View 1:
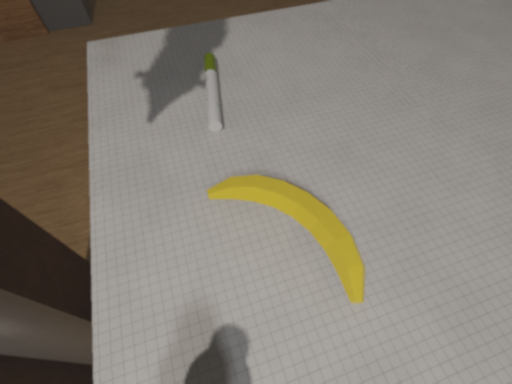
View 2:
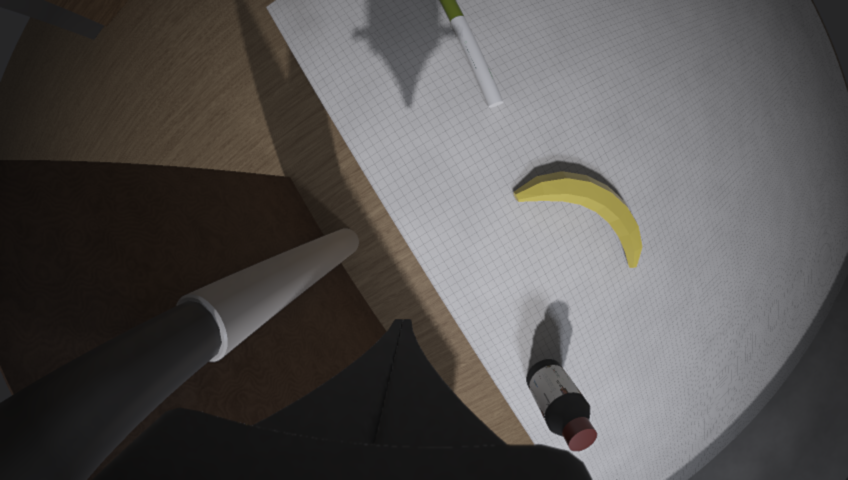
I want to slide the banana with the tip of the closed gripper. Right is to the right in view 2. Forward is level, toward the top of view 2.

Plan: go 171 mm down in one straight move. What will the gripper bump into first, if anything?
Nothing
